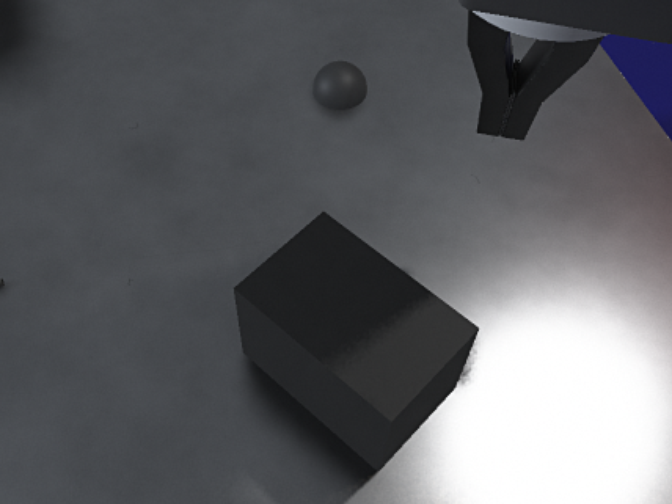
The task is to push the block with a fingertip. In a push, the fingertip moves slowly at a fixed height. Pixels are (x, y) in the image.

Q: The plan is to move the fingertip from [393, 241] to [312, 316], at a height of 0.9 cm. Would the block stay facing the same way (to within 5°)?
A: No.
